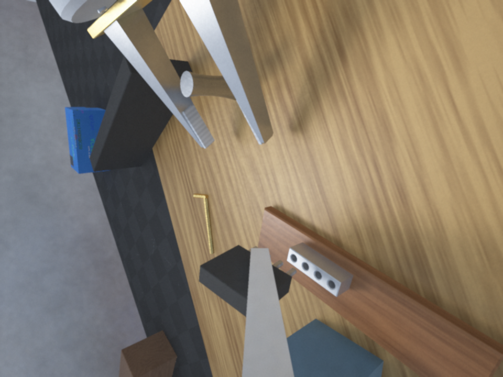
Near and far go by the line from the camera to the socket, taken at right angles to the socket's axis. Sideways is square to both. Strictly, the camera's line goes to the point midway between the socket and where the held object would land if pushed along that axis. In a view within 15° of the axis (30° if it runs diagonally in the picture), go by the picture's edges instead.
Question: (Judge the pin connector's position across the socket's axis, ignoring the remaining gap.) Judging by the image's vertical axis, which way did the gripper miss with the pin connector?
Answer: Up

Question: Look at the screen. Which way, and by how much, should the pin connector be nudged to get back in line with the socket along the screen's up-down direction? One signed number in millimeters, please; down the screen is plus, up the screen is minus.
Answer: +12.7 mm

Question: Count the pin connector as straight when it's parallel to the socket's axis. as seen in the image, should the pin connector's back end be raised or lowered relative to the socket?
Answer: it should be raised.

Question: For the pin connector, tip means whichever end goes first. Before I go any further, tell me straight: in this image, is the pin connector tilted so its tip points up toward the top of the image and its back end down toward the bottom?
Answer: Yes

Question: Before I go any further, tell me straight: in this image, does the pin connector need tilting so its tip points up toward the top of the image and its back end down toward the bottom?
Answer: No

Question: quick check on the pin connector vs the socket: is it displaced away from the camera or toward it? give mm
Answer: away from the camera, 10.7 mm

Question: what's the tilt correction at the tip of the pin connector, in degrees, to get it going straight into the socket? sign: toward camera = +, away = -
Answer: +6°

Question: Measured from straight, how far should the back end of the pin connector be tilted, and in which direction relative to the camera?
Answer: 6°, away from the camera

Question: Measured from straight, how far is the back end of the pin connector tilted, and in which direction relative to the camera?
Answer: 6°, toward the camera
